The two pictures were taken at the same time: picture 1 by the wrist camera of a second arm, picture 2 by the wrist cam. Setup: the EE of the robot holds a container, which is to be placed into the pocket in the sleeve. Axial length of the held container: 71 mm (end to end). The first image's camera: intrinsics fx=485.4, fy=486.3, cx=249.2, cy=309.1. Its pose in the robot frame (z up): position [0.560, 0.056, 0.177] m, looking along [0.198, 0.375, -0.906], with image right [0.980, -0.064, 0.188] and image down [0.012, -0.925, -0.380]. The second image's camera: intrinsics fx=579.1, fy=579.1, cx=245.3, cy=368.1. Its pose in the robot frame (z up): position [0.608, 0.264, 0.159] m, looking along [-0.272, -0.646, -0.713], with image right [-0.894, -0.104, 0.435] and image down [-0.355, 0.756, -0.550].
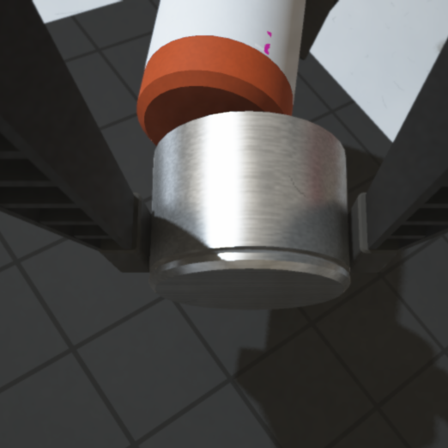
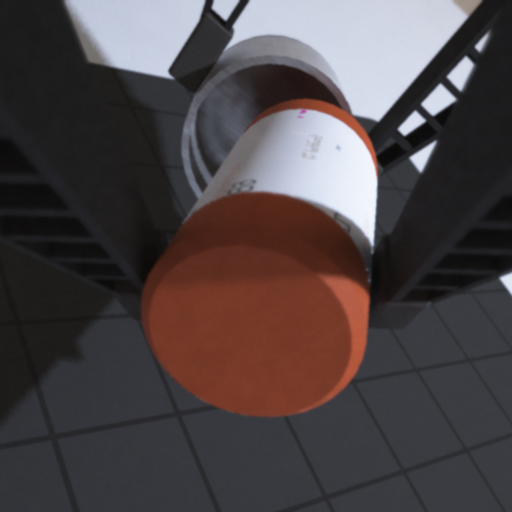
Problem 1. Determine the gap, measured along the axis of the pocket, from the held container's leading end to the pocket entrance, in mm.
6
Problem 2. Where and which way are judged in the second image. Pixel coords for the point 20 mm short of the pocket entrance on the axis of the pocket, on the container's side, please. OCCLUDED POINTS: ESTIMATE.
(269,182)
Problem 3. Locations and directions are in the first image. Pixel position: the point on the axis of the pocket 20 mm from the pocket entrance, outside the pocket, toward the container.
(249,88)
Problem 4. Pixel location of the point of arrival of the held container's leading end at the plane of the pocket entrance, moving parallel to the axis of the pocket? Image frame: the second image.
(303,165)
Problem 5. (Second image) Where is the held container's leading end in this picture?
(304,173)
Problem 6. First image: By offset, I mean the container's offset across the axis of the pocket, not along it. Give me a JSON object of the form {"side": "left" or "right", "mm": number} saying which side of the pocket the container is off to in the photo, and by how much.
{"side": "left", "mm": 9}
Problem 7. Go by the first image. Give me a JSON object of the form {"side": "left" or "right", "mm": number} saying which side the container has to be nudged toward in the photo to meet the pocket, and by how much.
{"side": "right", "mm": 9}
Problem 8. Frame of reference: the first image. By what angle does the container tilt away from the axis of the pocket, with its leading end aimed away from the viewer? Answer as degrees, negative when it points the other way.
-6
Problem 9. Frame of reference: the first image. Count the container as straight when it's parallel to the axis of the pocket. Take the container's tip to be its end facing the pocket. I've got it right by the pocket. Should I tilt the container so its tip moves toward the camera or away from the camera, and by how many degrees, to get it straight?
Tip away from the camera, 6°
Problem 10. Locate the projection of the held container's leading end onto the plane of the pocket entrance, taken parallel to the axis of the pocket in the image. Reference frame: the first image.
(211,160)
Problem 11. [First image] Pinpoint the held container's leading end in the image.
(212,135)
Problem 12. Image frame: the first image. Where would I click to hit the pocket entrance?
(249,166)
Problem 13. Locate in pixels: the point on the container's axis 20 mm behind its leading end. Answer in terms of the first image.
(224,65)
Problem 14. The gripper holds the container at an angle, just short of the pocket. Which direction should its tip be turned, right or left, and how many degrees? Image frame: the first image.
Right, 7 degrees
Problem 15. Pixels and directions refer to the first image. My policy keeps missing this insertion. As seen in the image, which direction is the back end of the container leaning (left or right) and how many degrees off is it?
Right, 7 degrees
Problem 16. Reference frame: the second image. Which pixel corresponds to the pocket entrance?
(269,153)
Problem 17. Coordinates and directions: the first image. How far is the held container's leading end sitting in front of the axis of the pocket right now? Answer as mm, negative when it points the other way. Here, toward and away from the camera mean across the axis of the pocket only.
3
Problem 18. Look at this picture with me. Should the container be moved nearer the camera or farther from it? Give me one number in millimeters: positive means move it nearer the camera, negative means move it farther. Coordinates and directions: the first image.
-3 mm
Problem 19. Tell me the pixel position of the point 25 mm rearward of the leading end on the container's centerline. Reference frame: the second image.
(290,215)
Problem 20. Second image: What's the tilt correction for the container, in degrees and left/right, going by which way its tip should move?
10° left
